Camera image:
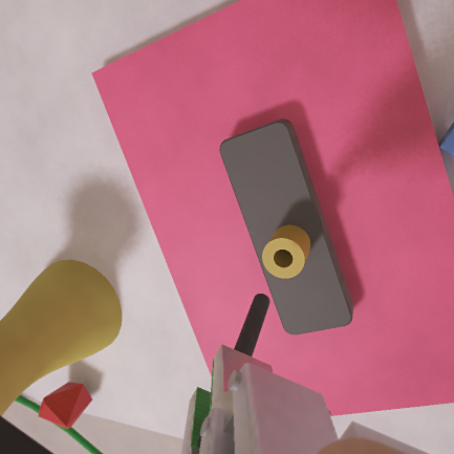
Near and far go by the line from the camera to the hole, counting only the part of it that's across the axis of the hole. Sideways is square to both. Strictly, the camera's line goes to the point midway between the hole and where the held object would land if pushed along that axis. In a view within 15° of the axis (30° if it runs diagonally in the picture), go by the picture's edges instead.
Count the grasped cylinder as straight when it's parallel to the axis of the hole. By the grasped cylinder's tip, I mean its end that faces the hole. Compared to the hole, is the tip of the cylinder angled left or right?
Left.
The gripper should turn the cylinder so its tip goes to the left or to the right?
So the tip goes to the right.
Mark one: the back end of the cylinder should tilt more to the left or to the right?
left
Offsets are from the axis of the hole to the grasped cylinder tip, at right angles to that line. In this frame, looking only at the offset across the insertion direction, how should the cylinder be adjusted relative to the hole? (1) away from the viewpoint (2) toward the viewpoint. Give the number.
2
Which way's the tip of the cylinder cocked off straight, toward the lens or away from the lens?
Toward
